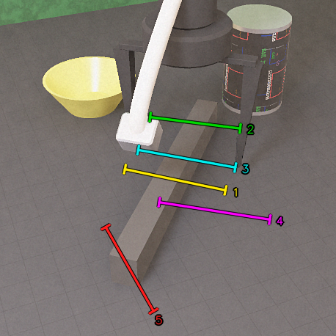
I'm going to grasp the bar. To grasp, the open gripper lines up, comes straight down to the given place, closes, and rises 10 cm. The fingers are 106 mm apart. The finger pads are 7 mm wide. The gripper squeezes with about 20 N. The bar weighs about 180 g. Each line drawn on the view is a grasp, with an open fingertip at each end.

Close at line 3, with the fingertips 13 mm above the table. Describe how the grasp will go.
It's held firmly, and lifts cleanly.
